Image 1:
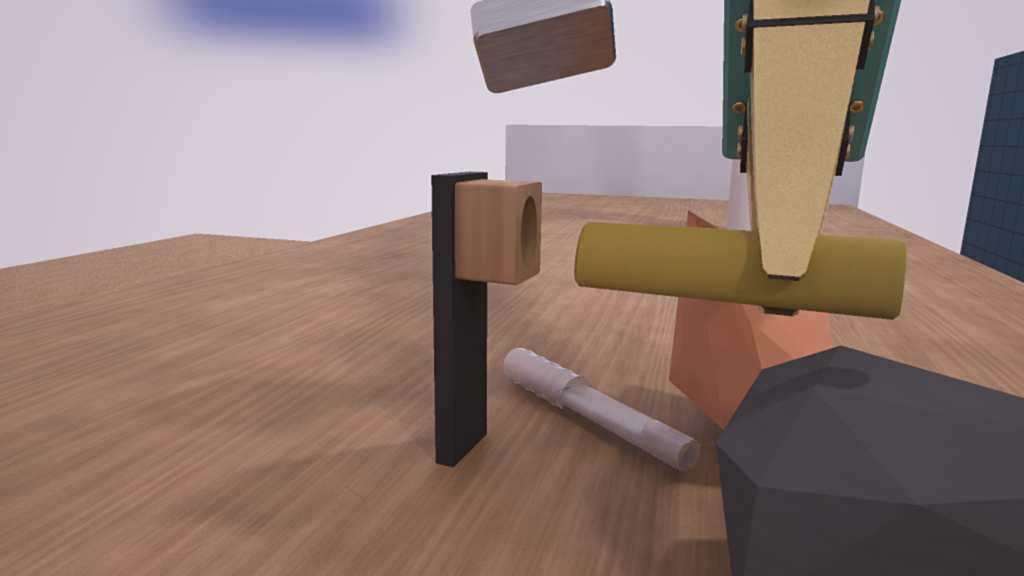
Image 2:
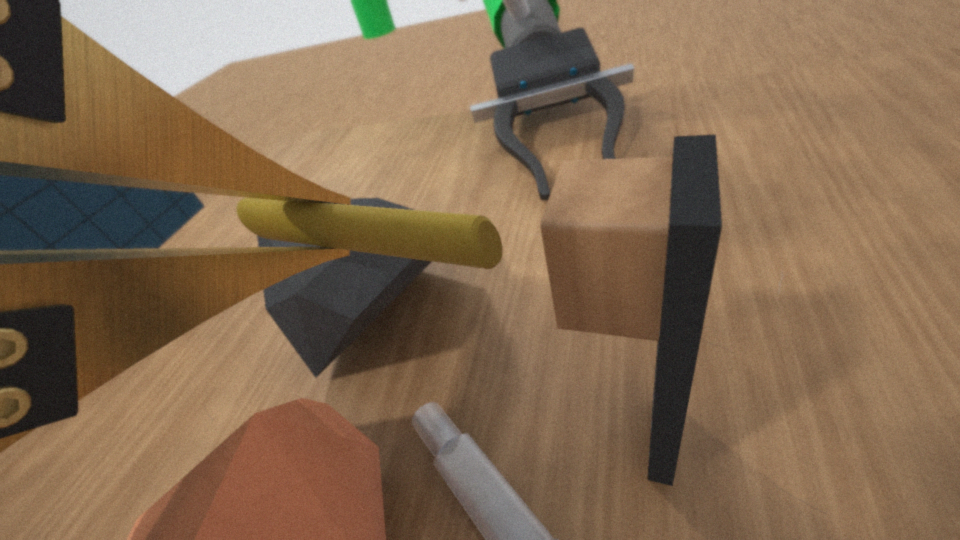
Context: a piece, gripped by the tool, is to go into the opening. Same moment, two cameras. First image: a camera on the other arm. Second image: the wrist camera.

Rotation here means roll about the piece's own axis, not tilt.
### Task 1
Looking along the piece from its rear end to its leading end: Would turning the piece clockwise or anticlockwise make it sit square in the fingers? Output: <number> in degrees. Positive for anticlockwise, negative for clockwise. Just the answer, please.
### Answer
-25

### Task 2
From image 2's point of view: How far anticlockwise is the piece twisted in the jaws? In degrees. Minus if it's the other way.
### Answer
-25

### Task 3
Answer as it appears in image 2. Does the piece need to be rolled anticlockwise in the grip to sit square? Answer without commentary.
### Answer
Yes
